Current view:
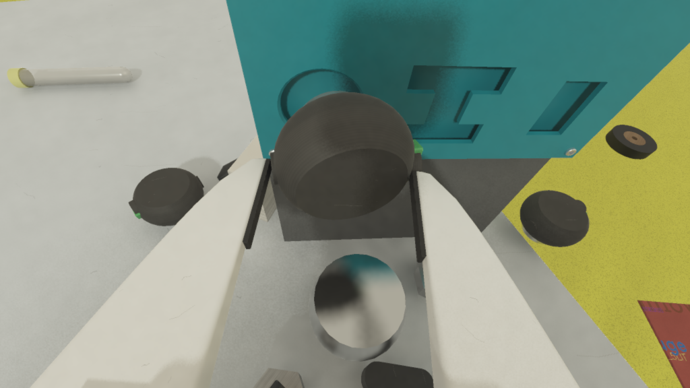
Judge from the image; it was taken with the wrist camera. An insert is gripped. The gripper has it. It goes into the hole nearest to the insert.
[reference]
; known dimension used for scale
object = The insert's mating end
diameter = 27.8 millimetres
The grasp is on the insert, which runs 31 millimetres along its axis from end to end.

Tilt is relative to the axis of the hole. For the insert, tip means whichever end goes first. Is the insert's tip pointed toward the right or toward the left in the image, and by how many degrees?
Toward the left, 8.6°
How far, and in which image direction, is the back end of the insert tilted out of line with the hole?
8.6° to the right
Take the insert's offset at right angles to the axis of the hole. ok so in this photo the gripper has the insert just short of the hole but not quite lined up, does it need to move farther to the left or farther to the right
farther to the left
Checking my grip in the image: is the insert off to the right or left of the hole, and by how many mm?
Right, 4 mm
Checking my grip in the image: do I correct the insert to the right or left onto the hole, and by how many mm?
Left, 4 mm
